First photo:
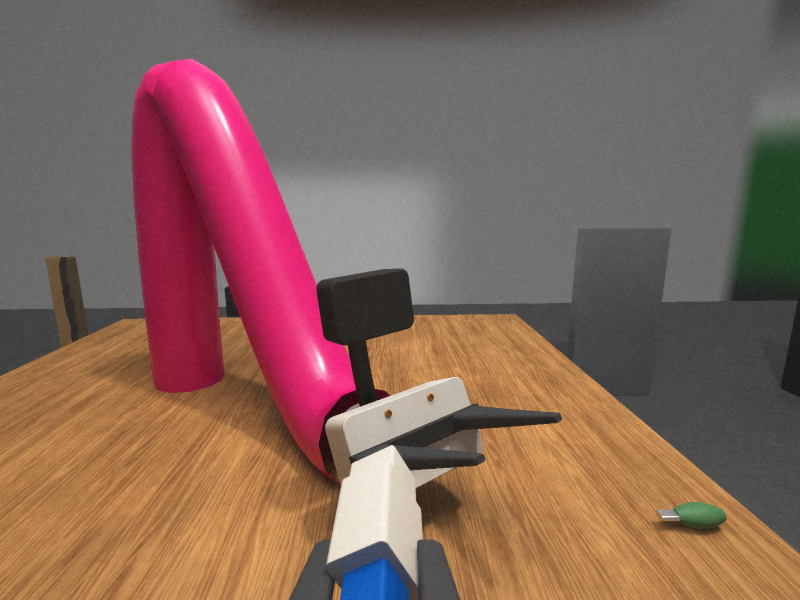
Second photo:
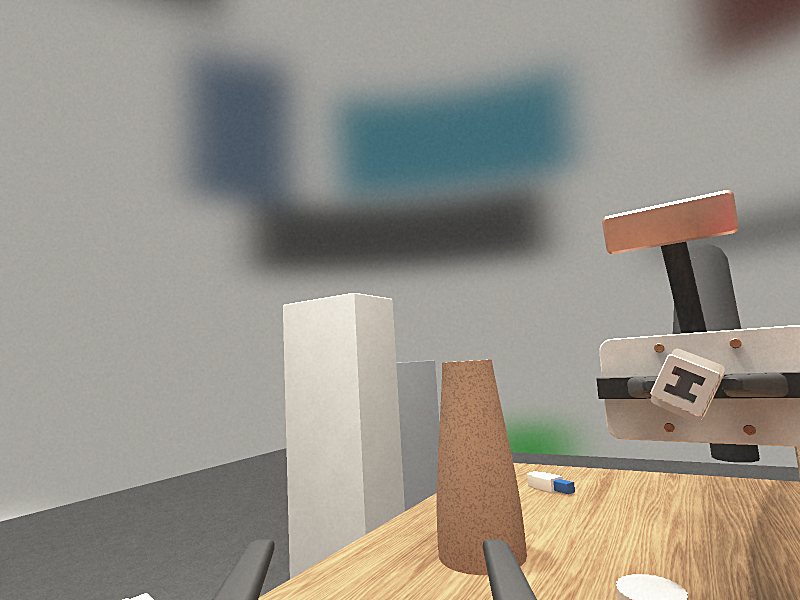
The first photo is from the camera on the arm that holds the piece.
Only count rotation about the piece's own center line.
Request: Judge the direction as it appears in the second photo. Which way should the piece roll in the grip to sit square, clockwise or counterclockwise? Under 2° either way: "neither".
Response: counterclockwise
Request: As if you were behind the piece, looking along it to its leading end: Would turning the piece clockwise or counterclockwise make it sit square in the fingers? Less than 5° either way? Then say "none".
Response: clockwise
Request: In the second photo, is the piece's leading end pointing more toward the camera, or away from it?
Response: toward
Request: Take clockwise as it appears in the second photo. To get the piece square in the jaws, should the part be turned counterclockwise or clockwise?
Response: counterclockwise
